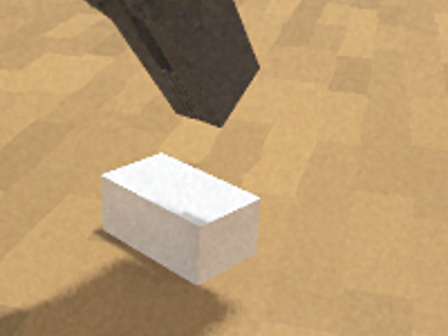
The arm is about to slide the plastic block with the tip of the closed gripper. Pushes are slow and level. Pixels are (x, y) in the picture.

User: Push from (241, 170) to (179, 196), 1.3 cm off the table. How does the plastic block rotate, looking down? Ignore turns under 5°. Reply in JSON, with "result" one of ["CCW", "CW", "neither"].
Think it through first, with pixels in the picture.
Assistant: In the picture, it goes mostly left.
The center of mass is at (178, 214).
The push's line passes above the center of mass.
Pushing left, above the center of mass, turns it counterclockwise.
Answer: {"result": "CCW"}
